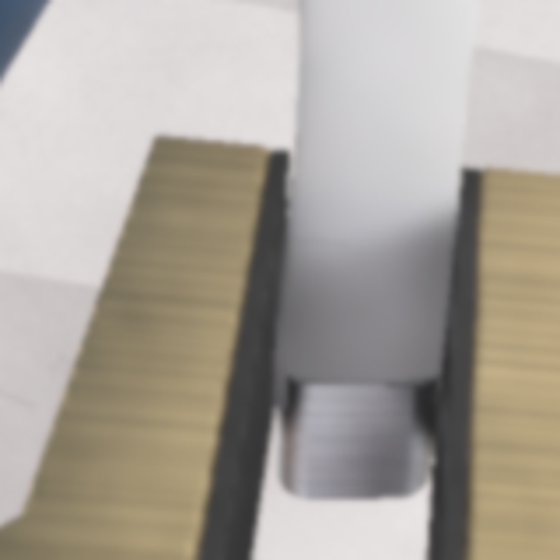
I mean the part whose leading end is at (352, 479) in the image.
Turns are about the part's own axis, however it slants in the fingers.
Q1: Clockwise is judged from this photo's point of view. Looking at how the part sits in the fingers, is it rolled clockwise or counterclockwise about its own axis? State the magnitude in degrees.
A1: 8° counterclockwise

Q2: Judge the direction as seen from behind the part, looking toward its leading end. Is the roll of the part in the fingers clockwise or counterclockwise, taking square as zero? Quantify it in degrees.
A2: 8° counterclockwise
